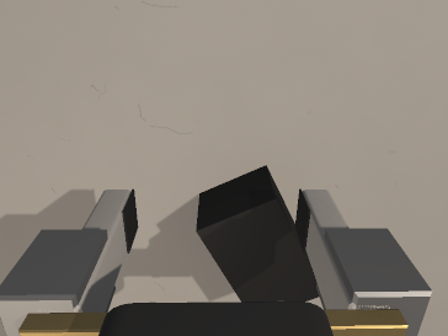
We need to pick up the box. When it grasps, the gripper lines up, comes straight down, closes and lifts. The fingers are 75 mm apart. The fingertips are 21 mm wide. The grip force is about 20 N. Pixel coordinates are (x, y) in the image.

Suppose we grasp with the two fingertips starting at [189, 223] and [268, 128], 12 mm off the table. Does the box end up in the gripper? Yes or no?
No
